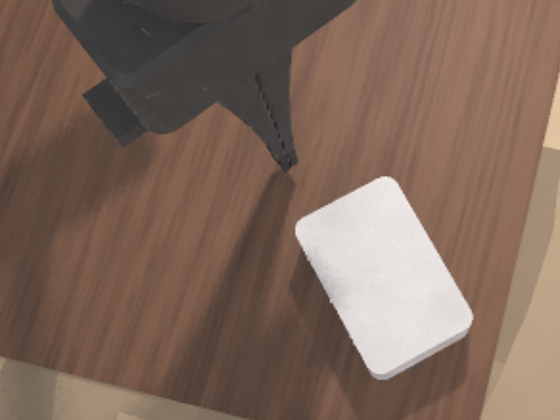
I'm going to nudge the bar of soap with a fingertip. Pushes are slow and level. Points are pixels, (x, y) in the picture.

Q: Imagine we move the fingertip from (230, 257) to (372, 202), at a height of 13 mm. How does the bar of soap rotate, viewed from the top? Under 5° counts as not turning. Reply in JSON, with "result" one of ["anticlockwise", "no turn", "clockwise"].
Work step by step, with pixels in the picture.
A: In the picture, it goes mostly right.
The center of mass is at (383, 279).
The push's line passes above the center of mass.
Pushing right, above the center of mass, turns it clockwise.
Answer: {"result": "clockwise"}
